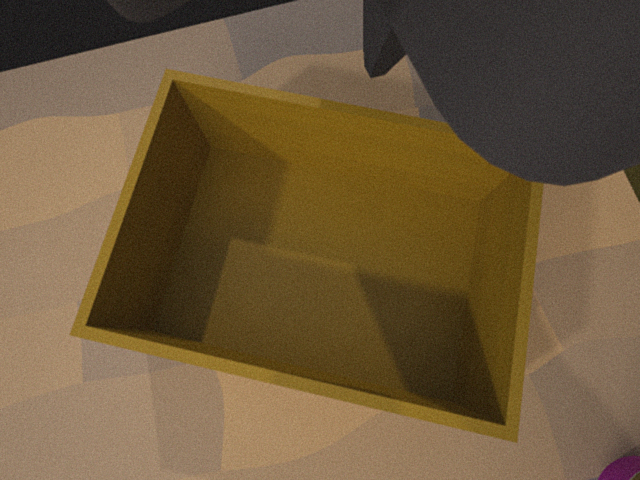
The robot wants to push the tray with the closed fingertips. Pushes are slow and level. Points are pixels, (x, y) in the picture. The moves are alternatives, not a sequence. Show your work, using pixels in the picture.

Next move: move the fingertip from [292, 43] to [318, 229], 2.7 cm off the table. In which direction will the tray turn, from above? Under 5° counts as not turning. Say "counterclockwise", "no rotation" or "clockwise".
Center of mass: [321, 255]
The line of the push goes through the center of mass.
That leaves almost no lever to turn it.
Answer: no rotation

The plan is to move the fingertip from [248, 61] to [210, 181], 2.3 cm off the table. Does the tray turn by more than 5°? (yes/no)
Center of mass: [321, 255]
Looking along the push, its line passes 5.5 cm right of the center of mass.
Pushing on the right turns it counterclockwise.
Answer: yes

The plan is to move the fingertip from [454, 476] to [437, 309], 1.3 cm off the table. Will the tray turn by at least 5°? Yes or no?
Center of mass: [321, 255]
Looking along the push, its line passes 4.9 cm right of the center of mass.
Pushing on the right turns it counterclockwise.
Answer: Yes
